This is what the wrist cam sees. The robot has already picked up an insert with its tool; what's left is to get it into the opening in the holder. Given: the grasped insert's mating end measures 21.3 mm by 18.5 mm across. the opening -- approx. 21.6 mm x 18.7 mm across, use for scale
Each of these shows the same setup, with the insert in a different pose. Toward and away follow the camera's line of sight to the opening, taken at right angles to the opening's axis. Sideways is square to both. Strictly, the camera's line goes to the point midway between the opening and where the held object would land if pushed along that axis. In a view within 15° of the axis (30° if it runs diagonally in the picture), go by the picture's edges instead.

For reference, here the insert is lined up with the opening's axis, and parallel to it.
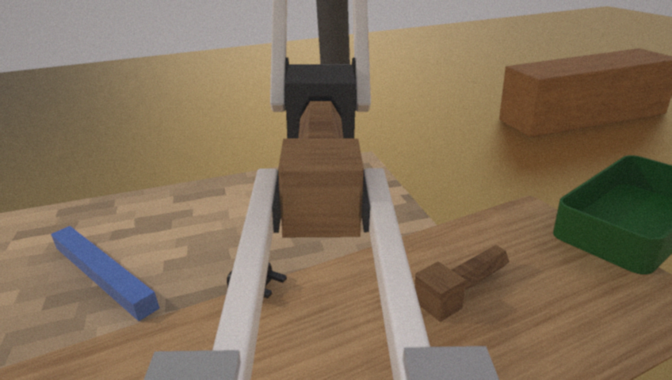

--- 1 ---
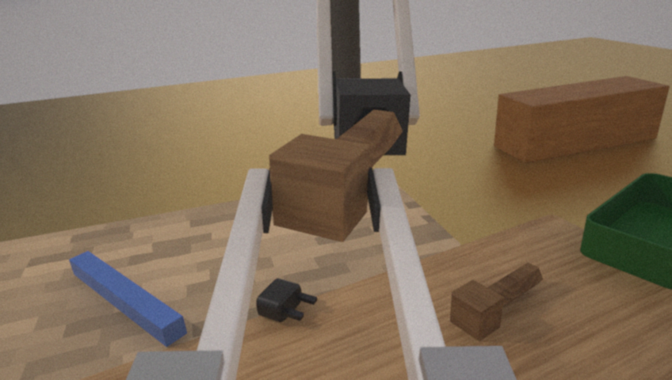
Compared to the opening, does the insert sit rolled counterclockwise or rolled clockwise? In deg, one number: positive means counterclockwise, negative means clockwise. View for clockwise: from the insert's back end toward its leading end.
0.0

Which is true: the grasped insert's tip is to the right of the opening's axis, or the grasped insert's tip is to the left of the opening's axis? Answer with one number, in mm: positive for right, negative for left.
4.4
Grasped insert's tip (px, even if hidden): (383, 127)
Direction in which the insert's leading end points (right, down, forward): [0.40, -0.41, 0.82]
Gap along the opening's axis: 6.0 mm
